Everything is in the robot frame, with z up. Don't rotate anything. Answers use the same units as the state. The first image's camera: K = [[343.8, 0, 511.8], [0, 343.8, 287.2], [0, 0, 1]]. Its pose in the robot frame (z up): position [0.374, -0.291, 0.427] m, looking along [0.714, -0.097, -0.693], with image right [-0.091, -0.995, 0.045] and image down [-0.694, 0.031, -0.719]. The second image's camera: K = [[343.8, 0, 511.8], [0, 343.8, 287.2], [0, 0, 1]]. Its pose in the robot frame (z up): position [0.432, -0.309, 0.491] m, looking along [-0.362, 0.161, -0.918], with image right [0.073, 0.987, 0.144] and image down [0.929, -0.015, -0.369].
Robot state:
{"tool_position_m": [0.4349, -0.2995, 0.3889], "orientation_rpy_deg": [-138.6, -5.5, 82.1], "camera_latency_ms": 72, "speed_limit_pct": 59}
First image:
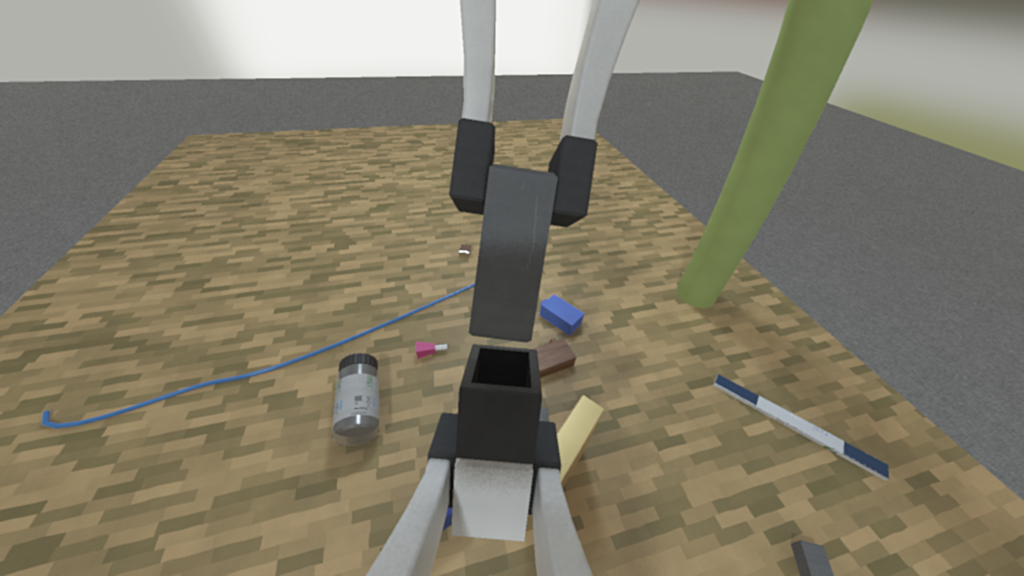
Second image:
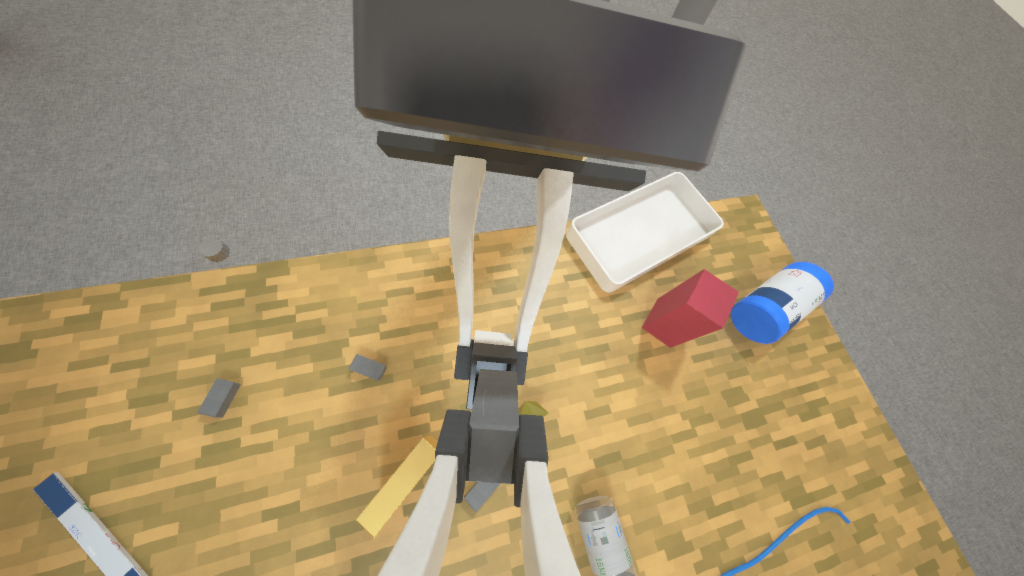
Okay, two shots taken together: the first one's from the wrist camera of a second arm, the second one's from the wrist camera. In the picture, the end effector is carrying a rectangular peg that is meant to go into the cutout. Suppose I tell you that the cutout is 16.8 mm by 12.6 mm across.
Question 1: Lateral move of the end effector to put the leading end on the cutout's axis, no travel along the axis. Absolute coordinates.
[0.4360, -0.3012, 0.3881]
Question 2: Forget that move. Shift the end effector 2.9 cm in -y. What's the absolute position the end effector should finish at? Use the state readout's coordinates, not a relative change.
[0.4349, -0.3285, 0.3889]
